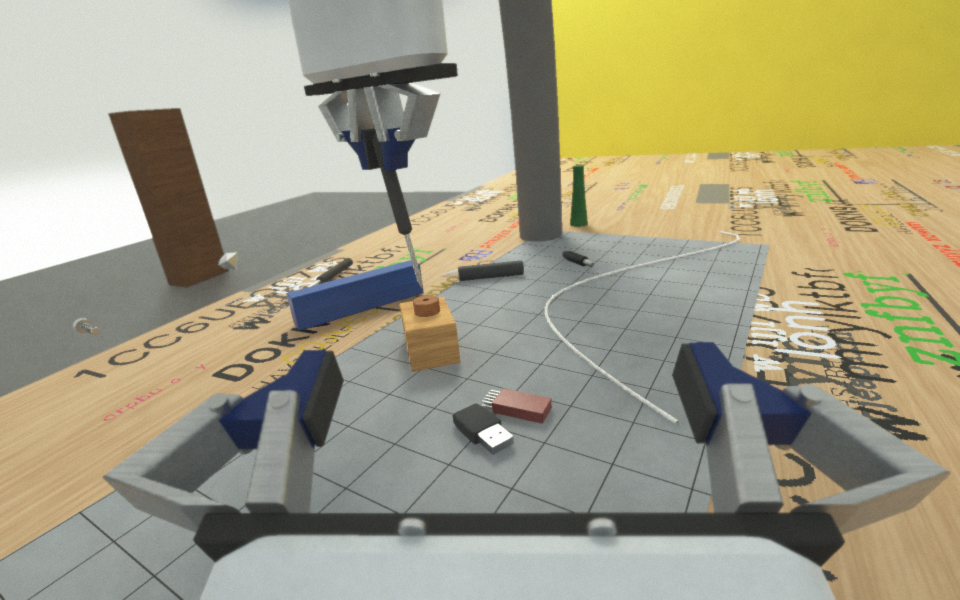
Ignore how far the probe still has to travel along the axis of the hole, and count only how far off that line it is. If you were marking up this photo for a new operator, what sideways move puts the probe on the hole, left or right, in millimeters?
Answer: Right, 1.4 mm

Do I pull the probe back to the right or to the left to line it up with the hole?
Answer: right

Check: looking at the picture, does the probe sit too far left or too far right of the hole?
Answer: Too far left

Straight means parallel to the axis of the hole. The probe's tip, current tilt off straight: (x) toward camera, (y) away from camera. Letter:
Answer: x

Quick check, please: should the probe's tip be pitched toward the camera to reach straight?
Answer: No

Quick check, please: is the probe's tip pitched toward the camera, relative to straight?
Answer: Yes

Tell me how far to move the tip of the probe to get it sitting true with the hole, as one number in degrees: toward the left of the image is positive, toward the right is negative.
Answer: 7.8°
